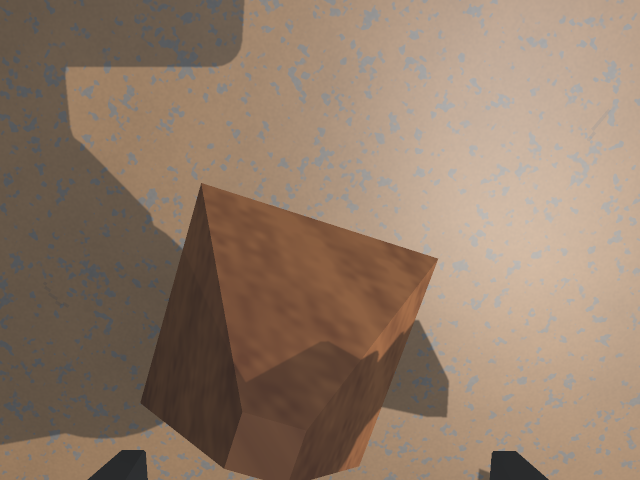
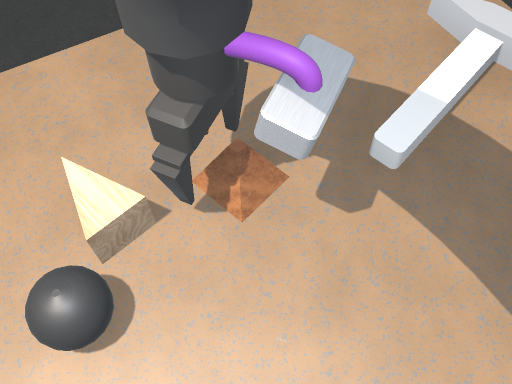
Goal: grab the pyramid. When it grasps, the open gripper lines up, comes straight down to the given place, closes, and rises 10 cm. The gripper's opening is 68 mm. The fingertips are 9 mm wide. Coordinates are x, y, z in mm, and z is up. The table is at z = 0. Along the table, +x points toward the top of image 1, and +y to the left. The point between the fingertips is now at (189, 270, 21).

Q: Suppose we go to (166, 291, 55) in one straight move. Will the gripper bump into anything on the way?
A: No.
